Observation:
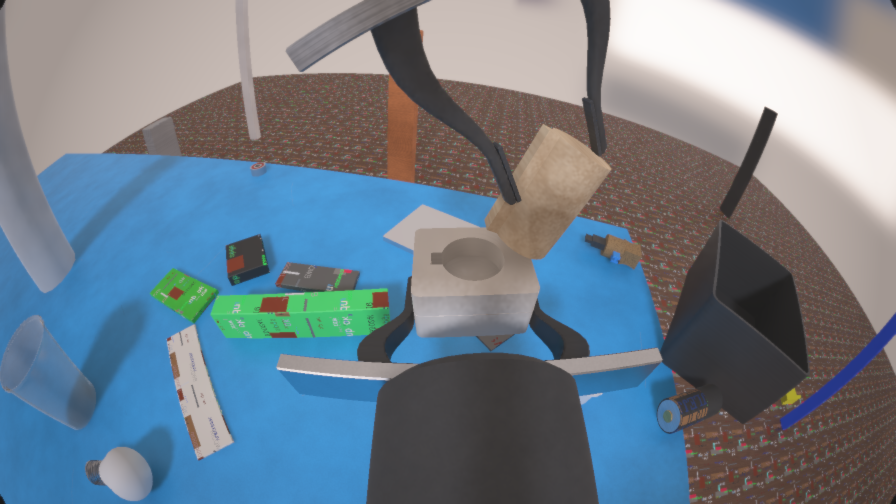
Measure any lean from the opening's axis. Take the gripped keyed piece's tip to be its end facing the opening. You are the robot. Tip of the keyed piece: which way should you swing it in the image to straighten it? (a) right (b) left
a

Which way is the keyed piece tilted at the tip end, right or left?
Left

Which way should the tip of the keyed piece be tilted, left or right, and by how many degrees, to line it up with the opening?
Right, 23.2 degrees

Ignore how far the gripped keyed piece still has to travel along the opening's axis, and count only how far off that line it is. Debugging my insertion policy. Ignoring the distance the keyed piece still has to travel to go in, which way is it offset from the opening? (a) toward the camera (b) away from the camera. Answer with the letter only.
b

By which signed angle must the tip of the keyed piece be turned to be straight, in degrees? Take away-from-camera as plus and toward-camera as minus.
+6.6°

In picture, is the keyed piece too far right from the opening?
Yes

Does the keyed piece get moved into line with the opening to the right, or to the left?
left

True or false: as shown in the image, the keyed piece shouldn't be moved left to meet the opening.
False
